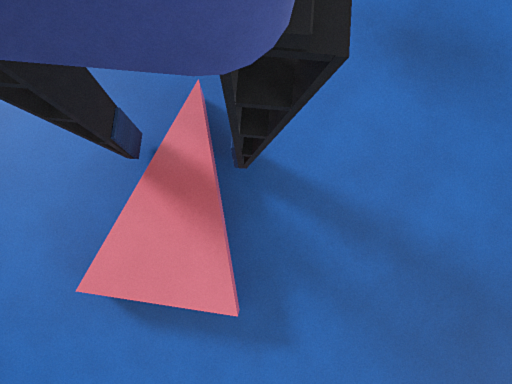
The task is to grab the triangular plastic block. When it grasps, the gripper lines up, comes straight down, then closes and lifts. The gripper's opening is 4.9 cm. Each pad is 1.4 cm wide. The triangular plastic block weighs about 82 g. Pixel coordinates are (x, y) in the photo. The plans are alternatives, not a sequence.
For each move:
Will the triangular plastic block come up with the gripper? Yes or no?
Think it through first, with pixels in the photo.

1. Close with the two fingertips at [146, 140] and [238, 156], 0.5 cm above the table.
Way in: clear.
The fingers overlap it by 1.8 cm from their tips.
Width at the pads: 2.4 cm
Once gripped, the pads press on it about 20° from head-on.
Weight: about 82 g
Center of mass: [176, 225], 4.1 cm horizontally from the middle of where it's gripped
The pads can hold that.
Answer: Yes

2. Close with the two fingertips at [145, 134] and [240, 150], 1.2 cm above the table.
Way in: clear.
The fingers overlap it by 1.1 cm from their tips.
Width at the pads: 2.3 cm
Once gripped, the pads press on it about 20° from head-on.
Weight: about 82 g
Center of mass: [176, 225], 4.2 cm horizontally from the middle of where it's gripped
The pads can hold that.
Answer: Yes

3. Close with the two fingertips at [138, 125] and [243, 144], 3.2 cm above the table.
Way in: clear.
Between the pads: nothing. They close 0.9 cm short of it.
Answer: No
